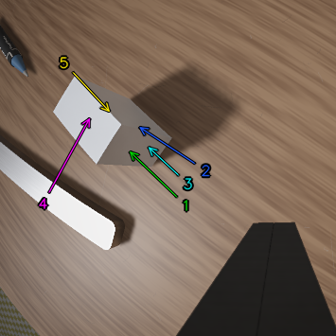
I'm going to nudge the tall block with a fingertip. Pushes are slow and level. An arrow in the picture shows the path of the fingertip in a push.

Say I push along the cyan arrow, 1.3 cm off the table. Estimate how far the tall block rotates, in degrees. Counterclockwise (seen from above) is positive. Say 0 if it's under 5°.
0
